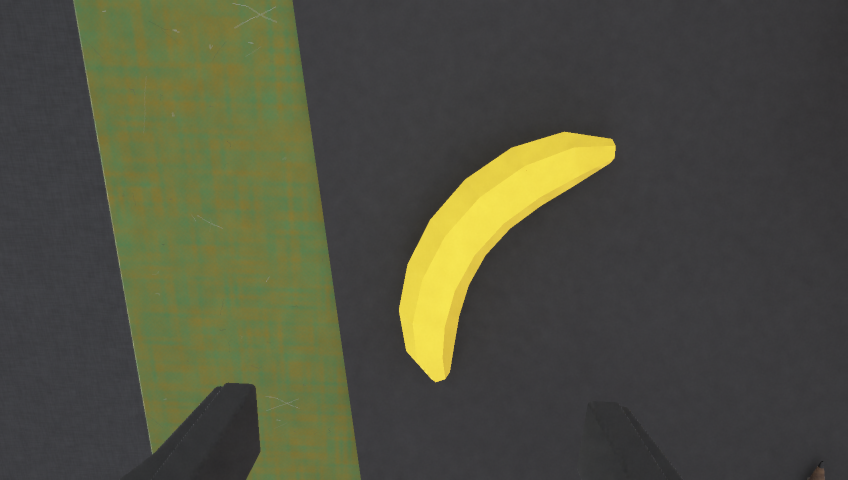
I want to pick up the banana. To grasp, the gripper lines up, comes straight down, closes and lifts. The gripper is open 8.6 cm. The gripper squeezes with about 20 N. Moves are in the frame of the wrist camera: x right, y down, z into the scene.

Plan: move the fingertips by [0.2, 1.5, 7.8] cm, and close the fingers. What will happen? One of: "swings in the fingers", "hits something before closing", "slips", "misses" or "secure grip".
slips

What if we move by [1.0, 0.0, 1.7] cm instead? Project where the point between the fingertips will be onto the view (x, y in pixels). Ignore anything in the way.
[453, 403]

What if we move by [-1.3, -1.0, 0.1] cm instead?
[372, 389]

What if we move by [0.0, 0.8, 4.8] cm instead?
[420, 394]

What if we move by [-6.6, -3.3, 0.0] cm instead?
[172, 301]
